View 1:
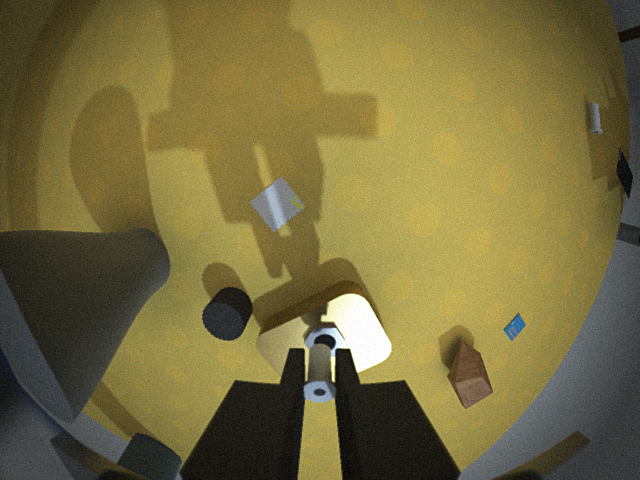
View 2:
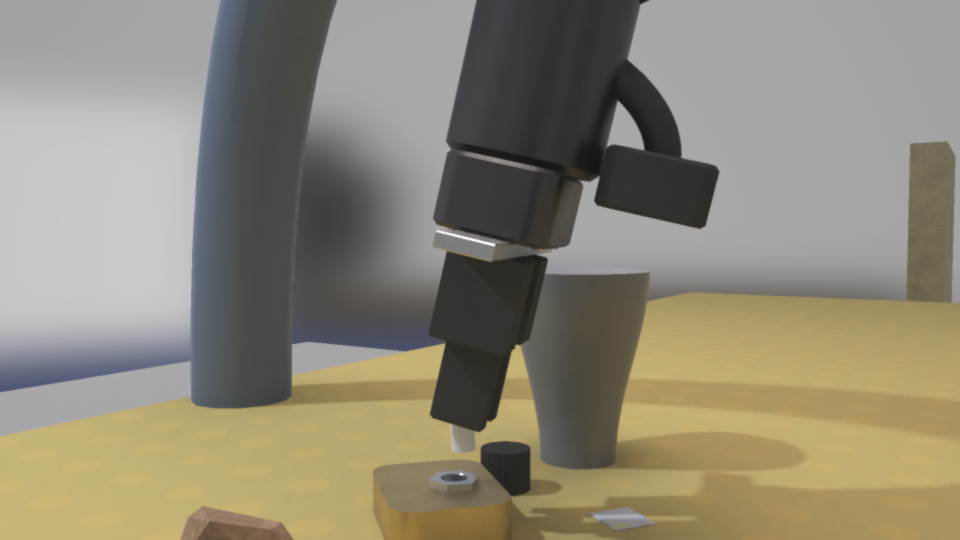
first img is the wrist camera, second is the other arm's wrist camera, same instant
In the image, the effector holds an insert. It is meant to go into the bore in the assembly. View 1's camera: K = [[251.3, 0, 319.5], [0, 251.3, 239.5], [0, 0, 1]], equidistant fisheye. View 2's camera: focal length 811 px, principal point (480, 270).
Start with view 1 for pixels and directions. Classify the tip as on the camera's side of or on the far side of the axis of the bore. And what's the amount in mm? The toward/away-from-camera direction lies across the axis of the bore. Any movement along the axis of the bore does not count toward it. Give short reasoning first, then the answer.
View 1: tip at (319, 351), bore at (324, 343)
View 2: tip at (463, 449), bore at (454, 477)
Let g be the gap along the axis, d the offset away from view 1's camera, and s the offset to the right in view 1
s ≈ -2.4 mm
In view 1 it looks 4.0 mm out along the axis: 0.6 g + 0.8 d + 0.01 s = 4.0
In view 2 it looks 11.1 mm out along the axis: 0.96 g + 0.08 d - 0.28 s = 11.1
Solving: g = 11.1 mm, d = -3.3 mm
Answer: camera's side, 3.3 mm

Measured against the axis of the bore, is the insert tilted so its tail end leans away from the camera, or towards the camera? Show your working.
If it were straight, the insert would be seen about 39° from end-on
It's seen about 42° from end-on
Its tail end leans 42 - 39 = 3° away from the camera, so its tip points towards the camera
Answer: away

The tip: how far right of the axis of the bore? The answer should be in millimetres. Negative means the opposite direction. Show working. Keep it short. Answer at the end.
Tip at (319, 351), bore at (324, 343)
Gap along the axis ≈ 11.2 mm
Pushed straight in, it lands at (319, 337)
Its miss has a component of 4.9 px left
Scale that way ≈ 2.01 px/mm
Offset = 4.9 / 2.01 = 2.4 mm
Answer: -2.4

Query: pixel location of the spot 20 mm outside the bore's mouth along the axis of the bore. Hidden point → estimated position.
(325, 369)

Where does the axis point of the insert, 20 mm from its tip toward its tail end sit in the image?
(319, 383)

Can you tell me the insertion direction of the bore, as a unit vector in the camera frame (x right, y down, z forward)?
[0.00, -0.23, 0.97]

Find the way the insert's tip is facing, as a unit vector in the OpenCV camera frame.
[0.00, -0.28, 0.96]

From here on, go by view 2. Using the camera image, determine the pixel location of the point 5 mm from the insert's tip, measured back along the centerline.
(463, 437)

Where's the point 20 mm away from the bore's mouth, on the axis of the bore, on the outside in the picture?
(454, 429)

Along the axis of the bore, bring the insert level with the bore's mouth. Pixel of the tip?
(463, 476)

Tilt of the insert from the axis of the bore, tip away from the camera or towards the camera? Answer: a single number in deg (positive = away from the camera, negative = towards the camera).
-1
